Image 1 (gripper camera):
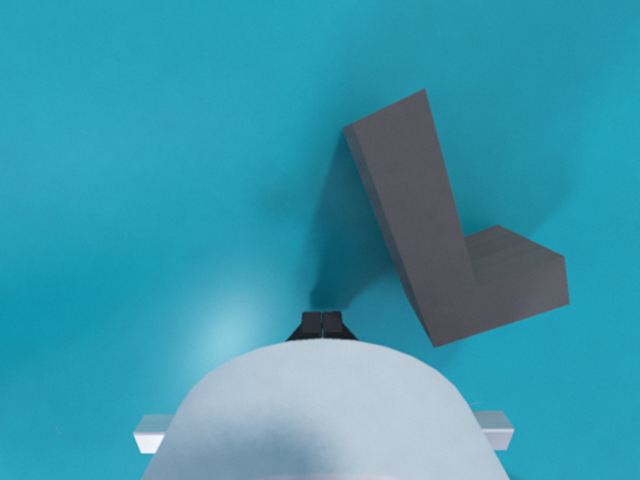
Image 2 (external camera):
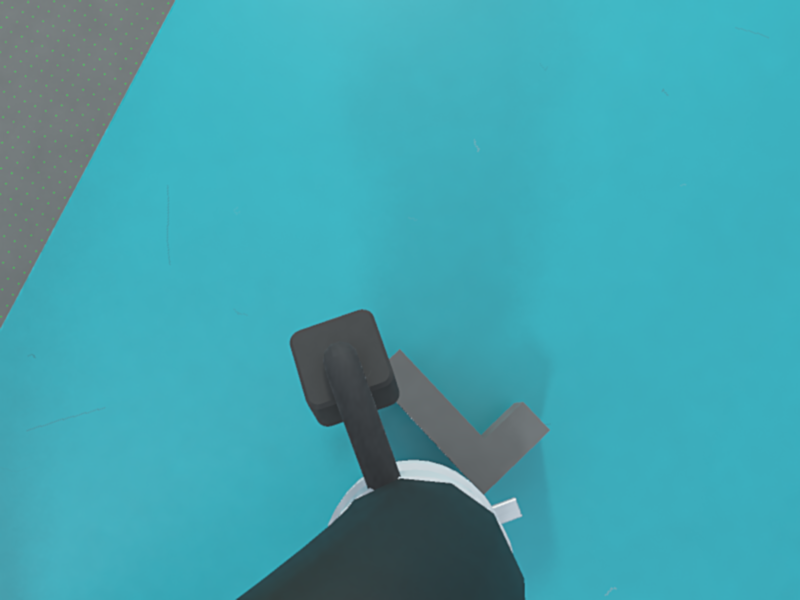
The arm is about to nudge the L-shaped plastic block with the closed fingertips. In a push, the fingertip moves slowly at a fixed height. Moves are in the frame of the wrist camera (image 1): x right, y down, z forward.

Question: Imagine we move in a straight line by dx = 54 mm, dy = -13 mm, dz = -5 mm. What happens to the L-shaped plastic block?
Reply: It slides, and turns counterclockwise by about 30° (seen from above).
